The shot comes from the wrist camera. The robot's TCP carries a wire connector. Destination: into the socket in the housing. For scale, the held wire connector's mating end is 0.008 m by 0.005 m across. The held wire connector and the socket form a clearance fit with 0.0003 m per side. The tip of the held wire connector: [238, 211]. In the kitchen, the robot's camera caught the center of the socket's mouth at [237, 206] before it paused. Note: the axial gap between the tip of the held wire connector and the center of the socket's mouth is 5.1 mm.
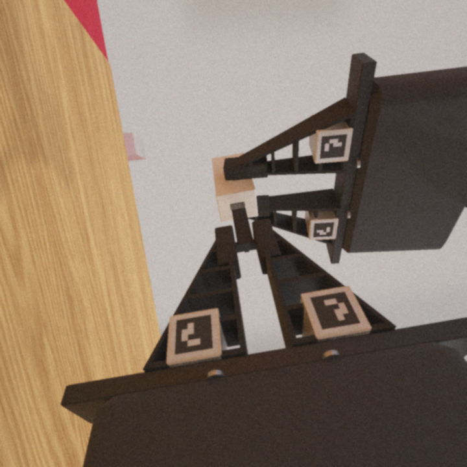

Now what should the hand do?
It's lined up and straight, so slide it straight in.

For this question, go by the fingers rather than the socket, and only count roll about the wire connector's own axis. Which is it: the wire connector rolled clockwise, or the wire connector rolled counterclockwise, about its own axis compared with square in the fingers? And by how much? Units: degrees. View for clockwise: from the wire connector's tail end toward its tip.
0°
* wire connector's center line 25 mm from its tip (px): [245, 242]
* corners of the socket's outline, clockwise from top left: [229, 203], [244, 201], [245, 209], [230, 211]
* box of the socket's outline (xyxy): [229, 201, 245, 211]
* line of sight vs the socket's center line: 36°
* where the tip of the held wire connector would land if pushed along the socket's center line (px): [237, 206]
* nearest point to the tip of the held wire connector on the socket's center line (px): [238, 211]
